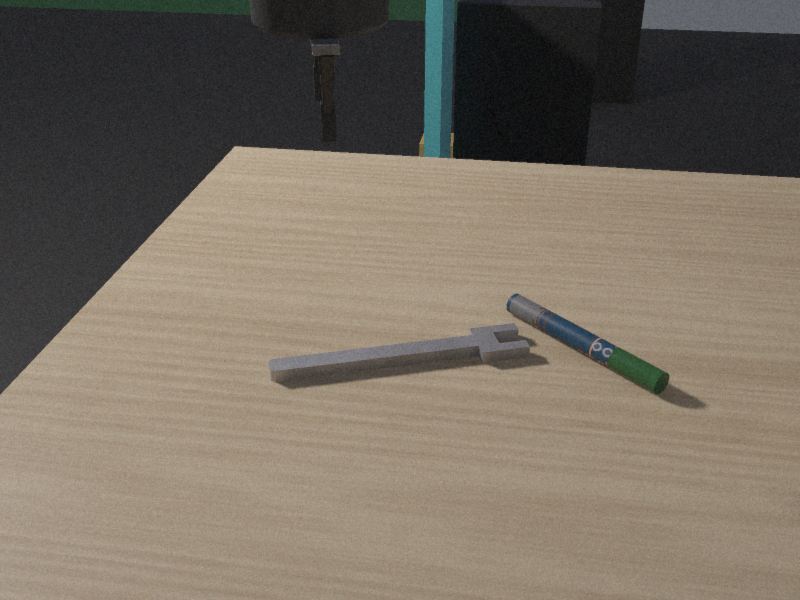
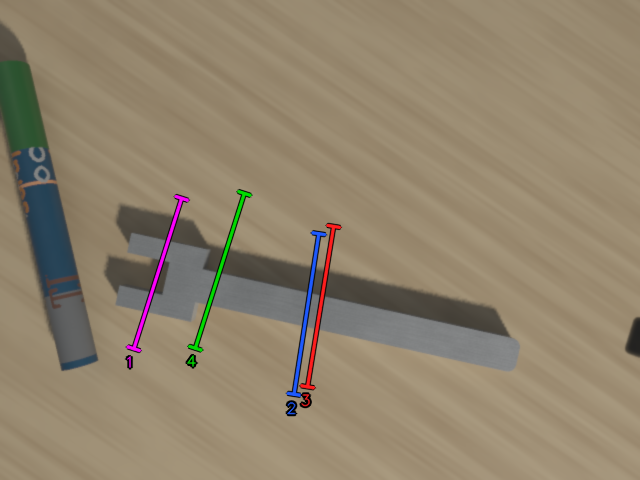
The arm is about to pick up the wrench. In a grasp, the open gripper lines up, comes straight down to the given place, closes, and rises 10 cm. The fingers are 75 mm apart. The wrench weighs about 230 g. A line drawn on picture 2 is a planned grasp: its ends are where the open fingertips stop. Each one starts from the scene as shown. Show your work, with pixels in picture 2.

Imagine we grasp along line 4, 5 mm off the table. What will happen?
Open fingertips: (195, 348) and (244, 193)
Way in: clear.
The fingers overlap it by 4 mm from their tips.
Width at the pads: 15 mm
Once gripped, the pads press on it head-on.
Weight: about 230 g
Center of mass: (302, 307), 42 mm horizontally from the middle of where it's gripped
The pads can hold that.
Answer: It's held firmly, and lifts cleanly.

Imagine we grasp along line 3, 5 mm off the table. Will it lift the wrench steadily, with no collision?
Open fingertips: (307, 386) and (333, 226)
Way in: clear.
The fingers overlap it by 4 mm from their tips.
Width at the pads: 15 mm
Once gripped, the pads press on it head-on.
Weight: about 230 g
Center of mass: (302, 307), 8 mm horizontally from the middle of where it's gripped
The pads can hold that.
Answer: Yes.
